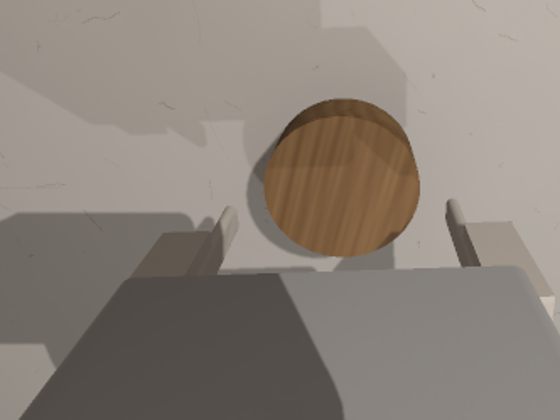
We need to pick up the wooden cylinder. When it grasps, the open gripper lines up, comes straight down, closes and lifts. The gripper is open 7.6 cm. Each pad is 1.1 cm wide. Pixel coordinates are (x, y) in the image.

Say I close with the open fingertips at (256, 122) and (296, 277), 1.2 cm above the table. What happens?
A finger catches its edge, and pushes it aside.
